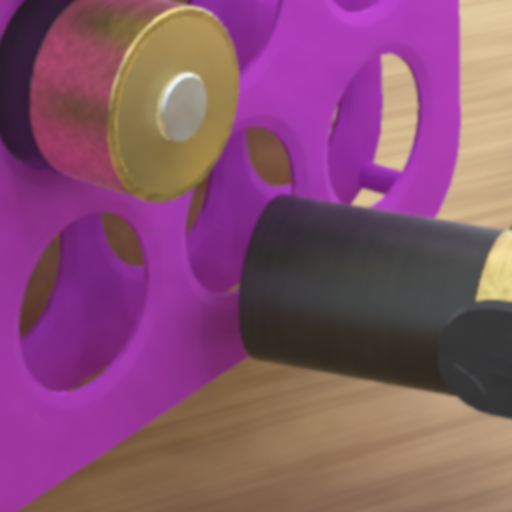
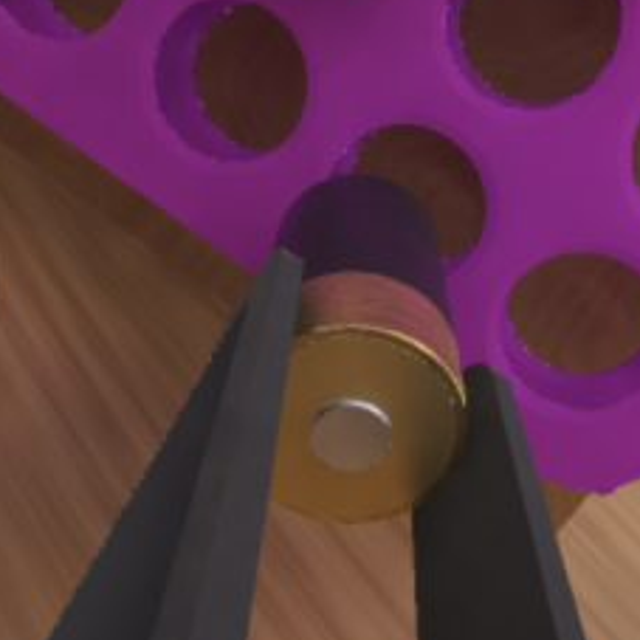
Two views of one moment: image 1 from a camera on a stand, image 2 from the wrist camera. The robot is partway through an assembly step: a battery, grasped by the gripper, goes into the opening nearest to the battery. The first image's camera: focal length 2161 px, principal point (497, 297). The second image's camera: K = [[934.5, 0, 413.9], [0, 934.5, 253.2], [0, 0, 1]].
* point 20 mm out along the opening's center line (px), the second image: (376, 231)
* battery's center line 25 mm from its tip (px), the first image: (422, 303)
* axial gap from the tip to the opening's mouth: 5 mm
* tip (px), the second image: (357, 251)
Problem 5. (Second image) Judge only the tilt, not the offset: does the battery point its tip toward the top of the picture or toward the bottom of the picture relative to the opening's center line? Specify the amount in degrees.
up, 11°
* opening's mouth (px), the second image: (403, 207)
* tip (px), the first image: (269, 276)
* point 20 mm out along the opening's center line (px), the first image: (351, 245)
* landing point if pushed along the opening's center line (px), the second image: (365, 244)
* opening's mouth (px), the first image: (246, 212)
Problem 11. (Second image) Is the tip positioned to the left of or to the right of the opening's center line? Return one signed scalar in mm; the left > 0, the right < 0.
6
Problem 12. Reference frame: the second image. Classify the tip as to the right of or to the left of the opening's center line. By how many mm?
left, 6 mm
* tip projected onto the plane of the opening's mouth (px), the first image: (242, 268)
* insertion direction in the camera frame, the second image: [0.18, -0.22, 0.96]
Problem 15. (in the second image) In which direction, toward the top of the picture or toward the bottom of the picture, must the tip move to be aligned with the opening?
up
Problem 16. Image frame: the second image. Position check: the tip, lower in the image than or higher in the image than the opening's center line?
lower
